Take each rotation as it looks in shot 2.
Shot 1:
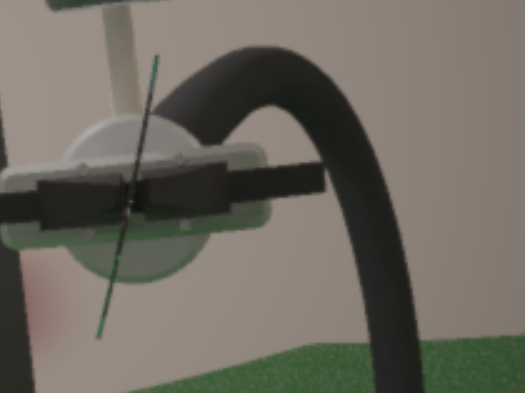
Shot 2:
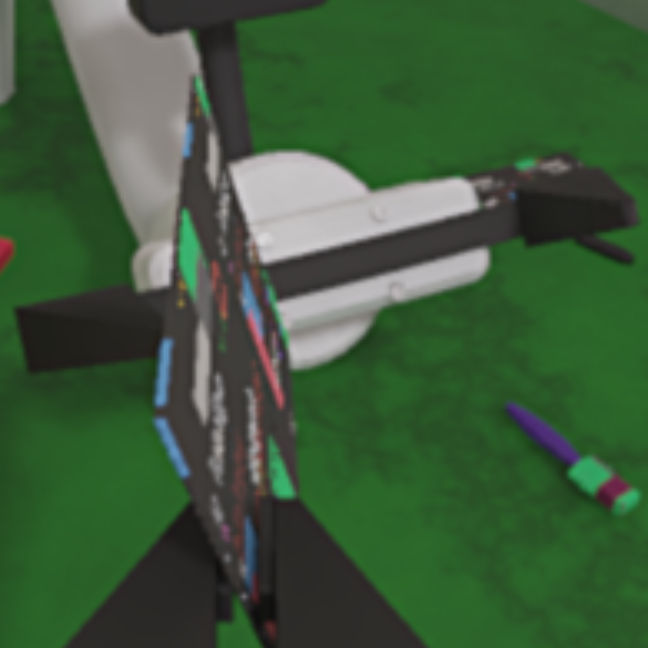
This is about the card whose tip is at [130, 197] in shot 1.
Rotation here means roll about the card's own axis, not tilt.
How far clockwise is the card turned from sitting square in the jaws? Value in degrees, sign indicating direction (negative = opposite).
-17

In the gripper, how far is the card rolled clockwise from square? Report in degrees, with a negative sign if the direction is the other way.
-17
